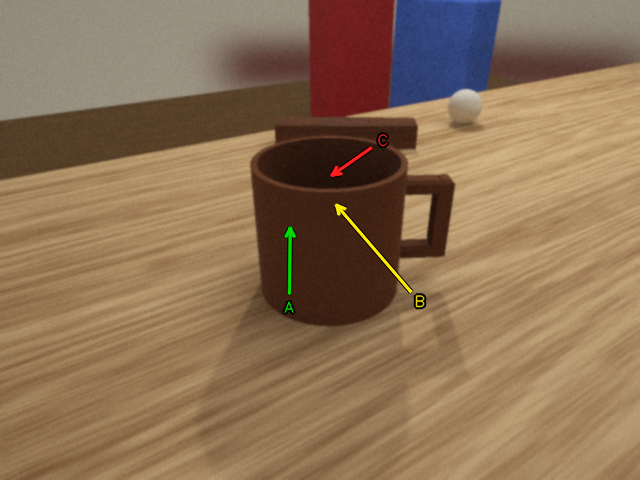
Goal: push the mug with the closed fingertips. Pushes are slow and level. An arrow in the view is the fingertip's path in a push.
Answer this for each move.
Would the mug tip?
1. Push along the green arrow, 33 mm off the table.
No.
